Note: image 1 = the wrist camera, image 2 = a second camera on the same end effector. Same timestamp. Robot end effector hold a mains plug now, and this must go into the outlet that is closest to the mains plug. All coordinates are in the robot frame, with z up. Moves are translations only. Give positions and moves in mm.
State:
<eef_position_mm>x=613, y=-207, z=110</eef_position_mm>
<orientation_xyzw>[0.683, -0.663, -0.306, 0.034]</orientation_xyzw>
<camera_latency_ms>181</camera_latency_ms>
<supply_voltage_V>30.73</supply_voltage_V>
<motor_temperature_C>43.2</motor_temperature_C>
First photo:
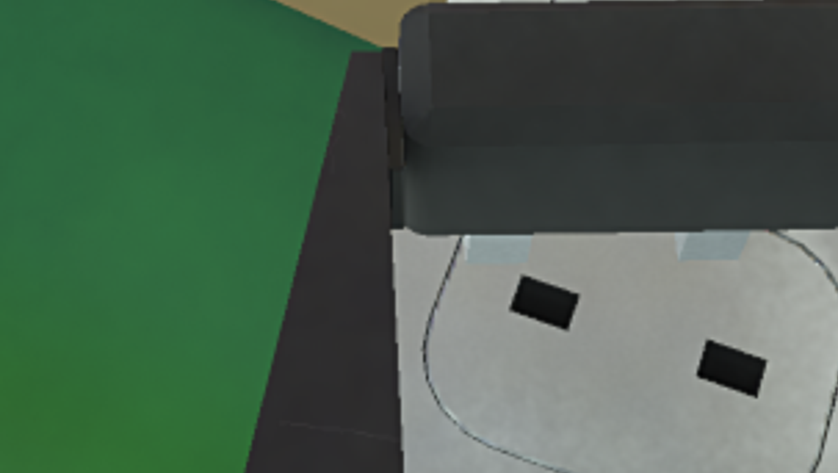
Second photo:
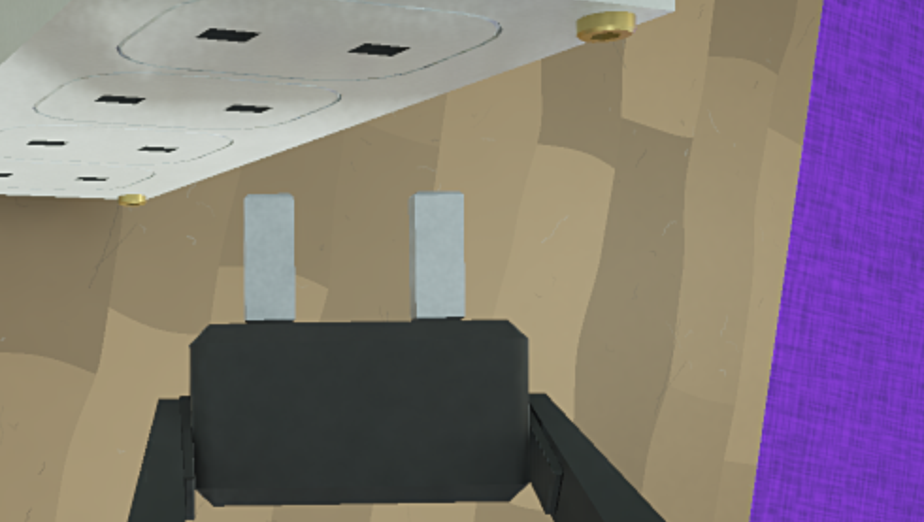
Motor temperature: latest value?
43.2 C
